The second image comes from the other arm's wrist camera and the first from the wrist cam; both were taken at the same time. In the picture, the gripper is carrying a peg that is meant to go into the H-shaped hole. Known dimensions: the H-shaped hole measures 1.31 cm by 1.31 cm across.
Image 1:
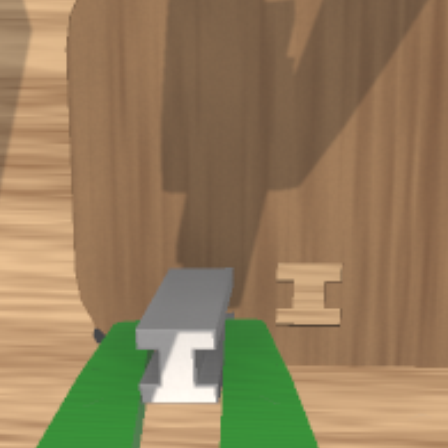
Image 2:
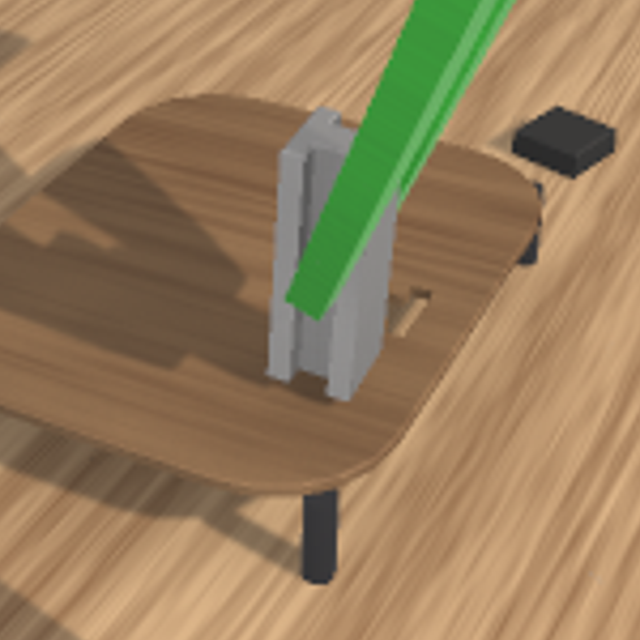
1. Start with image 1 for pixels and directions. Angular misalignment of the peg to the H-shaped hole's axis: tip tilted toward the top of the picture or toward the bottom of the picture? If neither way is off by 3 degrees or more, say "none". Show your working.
Tip at (202, 298)
30 mm back along its center line: (184, 348)
If it were straight, that would be at (191, 337)
The difference has a component of 11.4 px toward the bottom of the picture
At about 5.74 px/mm, that's 11.4 / 5.74 = 2.0 mm
Its rear end leans asin(2.0 / 30) = 4° that way, so its tip points toward the top of the picture
=> up
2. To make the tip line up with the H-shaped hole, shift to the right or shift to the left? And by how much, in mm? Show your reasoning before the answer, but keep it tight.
Tip at (202, 298), H-shaped hole at (309, 295)
Gap along the axis ≈ 2.7 mm
Pushed straight in, it lands at (203, 295)
Its miss has a component of 105.5 px to the left
Scale that way ≈ 4.93 px/mm
Offset = 105.5 / 4.93 = 21.4 mm
=> right, 21.4 mm
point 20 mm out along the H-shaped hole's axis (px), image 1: (315, 319)
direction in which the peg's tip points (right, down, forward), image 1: [0.08, -0.32, 0.94]
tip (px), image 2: (324, 364)
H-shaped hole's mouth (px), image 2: (379, 303)
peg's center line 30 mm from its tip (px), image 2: (339, 196)
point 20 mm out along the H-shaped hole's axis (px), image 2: (385, 193)
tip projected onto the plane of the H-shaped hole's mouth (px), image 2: (324, 379)
